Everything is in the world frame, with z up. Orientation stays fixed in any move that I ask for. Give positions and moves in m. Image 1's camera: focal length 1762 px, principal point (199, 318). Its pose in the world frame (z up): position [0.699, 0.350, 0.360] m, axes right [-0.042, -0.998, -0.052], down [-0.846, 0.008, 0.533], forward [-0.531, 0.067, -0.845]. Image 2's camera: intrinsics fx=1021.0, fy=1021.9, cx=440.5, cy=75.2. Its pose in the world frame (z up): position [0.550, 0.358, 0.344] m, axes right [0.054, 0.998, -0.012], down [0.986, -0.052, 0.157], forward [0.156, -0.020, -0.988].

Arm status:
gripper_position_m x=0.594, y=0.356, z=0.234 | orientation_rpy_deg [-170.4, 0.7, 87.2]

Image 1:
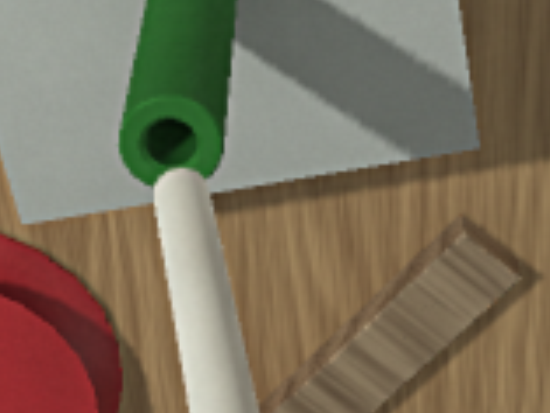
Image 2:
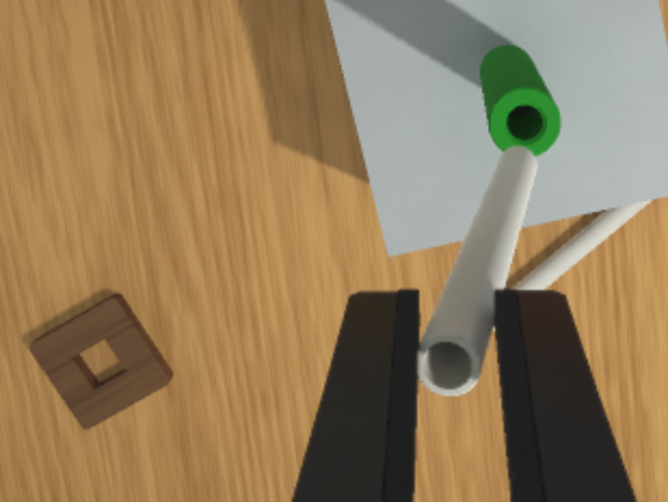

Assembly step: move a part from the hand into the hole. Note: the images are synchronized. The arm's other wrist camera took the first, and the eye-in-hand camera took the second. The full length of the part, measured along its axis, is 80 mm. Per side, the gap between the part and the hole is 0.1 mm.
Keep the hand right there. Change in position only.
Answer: x=0.000, y=0.000, z=0.000
